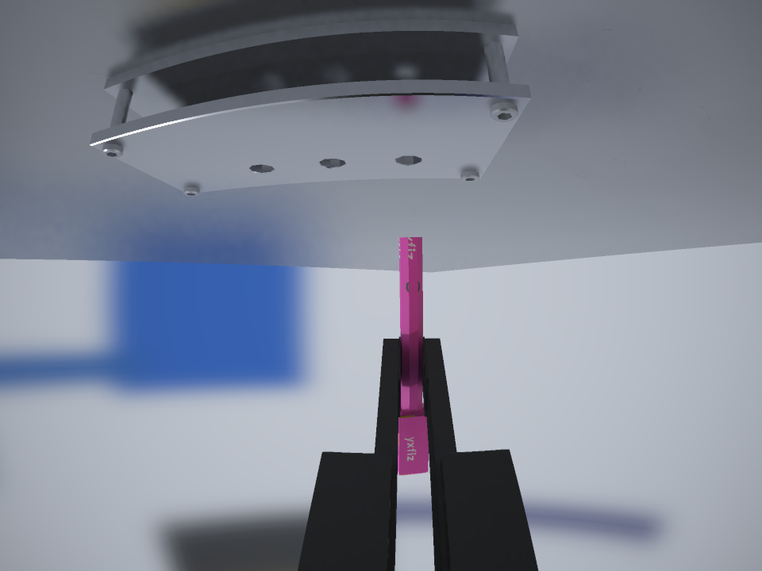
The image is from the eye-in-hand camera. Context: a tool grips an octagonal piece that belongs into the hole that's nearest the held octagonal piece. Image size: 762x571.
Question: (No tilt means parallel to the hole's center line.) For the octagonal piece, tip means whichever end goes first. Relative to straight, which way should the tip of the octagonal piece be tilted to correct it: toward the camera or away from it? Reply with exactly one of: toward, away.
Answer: away

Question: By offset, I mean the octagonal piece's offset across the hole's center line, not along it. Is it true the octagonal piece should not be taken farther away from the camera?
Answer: Yes

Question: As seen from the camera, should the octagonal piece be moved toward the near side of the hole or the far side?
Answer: near
